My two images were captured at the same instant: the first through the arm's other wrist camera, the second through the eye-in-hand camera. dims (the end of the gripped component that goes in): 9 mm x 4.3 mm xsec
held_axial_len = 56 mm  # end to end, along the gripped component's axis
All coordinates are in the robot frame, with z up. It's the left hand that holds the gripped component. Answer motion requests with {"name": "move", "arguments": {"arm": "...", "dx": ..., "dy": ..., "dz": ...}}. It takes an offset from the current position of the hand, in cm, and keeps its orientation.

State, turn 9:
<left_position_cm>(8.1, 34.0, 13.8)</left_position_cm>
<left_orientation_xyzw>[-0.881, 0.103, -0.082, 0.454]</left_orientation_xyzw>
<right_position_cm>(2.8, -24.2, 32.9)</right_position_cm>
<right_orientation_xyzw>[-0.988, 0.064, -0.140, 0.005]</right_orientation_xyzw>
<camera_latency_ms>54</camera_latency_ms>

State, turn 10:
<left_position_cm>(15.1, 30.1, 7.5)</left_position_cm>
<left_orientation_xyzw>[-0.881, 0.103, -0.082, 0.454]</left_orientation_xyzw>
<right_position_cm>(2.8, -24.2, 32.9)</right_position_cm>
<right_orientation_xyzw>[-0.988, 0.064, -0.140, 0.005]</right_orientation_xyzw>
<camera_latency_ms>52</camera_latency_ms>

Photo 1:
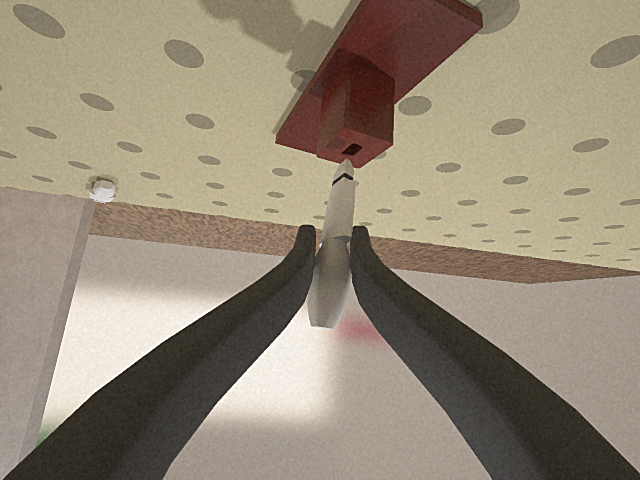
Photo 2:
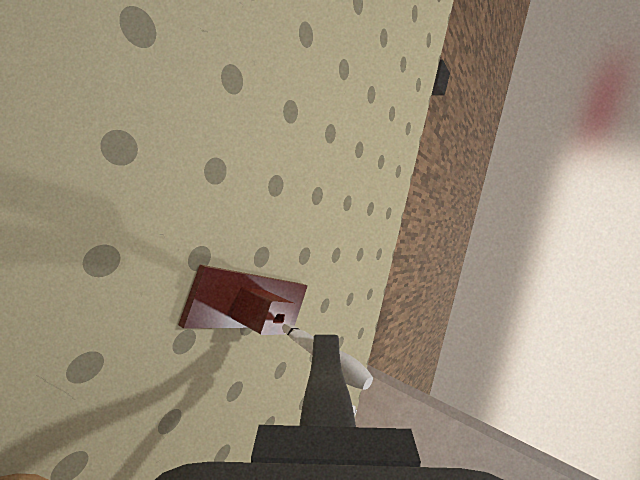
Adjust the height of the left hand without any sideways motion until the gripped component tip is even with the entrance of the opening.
{"name": "move", "arguments": {"arm": "left", "dx": 0.0, "dy": 0.0, "dz": -0.5}}
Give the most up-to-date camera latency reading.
52 ms
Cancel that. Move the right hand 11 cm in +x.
{"name": "move", "arguments": {"arm": "right", "dx": 11.0, "dy": 0.0, "dz": 0.0}}
